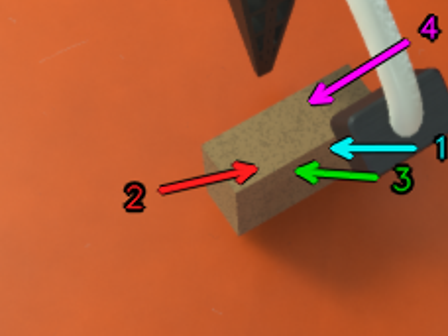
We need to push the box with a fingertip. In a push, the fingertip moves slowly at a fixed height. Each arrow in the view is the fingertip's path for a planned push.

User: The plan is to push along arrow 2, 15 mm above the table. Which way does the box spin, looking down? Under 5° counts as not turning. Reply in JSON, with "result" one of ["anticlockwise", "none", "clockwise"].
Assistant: {"result": "none"}
